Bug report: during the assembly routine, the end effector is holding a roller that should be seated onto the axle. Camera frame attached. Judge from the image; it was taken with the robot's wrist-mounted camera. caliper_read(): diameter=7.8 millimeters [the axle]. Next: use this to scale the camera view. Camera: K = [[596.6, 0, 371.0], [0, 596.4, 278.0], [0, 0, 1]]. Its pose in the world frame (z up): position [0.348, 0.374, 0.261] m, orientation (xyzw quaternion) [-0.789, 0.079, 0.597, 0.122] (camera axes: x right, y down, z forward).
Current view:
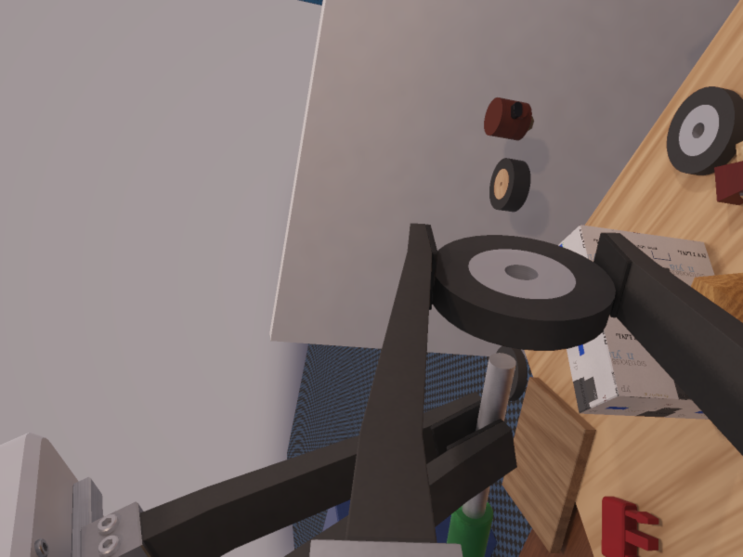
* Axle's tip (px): [502, 360]
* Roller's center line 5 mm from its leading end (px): [518, 285]
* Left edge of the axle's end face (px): [489, 357]
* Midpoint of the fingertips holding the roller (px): [511, 255]
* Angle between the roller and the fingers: 89 deg
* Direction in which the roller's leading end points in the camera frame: [-0.06, 0.88, 0.48]
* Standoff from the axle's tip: 19.8 mm
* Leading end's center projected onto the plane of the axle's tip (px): [503, 360]
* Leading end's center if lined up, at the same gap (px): [514, 301]
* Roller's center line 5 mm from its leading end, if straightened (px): [518, 285]
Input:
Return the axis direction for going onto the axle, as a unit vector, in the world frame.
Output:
[-0.69, -0.70, -0.16]
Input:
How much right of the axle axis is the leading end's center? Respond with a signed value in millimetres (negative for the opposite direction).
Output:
0.3
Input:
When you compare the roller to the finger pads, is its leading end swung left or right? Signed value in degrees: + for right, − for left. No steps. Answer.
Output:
0
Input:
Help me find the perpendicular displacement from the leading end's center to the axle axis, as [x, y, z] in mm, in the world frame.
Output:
[0.0, -0.1, 0.4]
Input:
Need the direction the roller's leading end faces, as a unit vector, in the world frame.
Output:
[-0.69, -0.70, -0.15]
